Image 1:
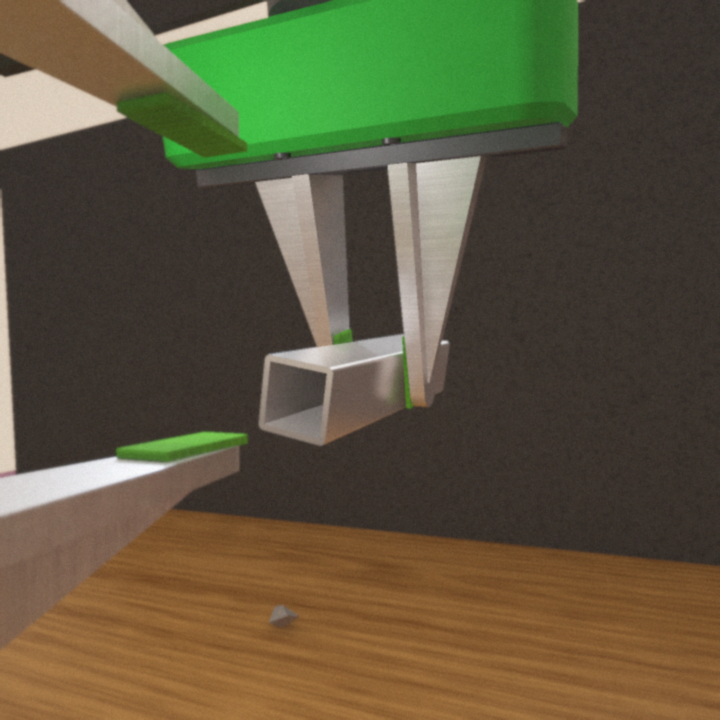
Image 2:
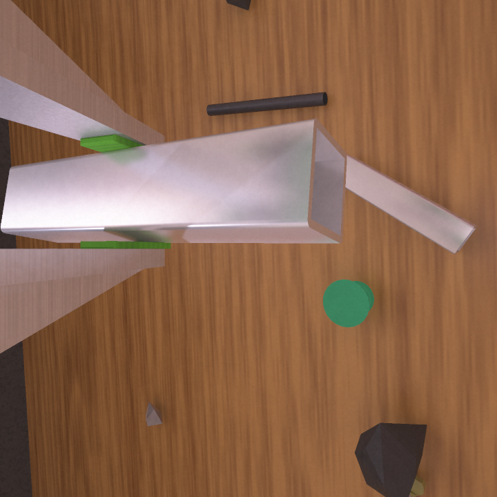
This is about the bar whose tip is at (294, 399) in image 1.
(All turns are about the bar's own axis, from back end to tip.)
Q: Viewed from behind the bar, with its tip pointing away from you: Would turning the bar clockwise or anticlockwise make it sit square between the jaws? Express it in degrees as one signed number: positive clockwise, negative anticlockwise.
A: 8

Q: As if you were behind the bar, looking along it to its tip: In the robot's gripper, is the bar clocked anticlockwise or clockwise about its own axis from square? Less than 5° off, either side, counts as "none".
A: anticlockwise

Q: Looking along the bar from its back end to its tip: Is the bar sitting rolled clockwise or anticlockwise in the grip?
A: anticlockwise

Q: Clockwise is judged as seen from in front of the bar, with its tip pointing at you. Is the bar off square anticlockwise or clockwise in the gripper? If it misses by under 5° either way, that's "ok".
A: clockwise
